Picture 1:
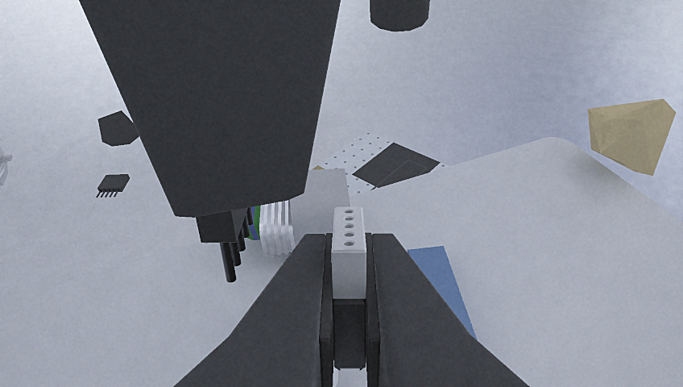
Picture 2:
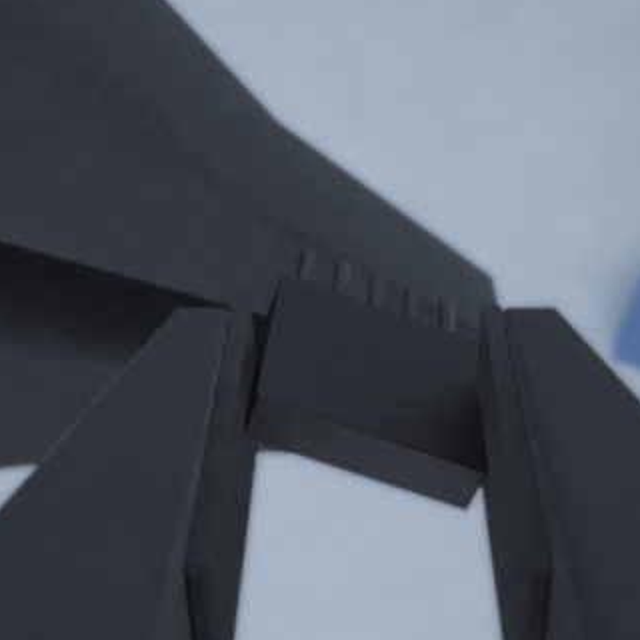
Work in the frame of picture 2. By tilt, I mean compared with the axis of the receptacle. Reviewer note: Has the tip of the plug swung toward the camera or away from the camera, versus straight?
The tip has swung 6° away from the camera.
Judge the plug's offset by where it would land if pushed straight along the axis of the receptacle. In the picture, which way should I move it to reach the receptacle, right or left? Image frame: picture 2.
right
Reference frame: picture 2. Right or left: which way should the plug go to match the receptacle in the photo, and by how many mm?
Right, 1.1 mm
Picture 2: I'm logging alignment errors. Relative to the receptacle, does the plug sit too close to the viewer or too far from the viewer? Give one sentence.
It sits too close to the viewer.
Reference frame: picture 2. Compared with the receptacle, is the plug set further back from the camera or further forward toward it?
Further forward
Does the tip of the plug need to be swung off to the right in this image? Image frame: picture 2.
No.
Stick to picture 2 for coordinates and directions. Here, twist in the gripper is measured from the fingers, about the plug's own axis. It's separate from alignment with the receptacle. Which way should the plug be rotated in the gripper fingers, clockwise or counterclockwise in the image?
Counterclockwise
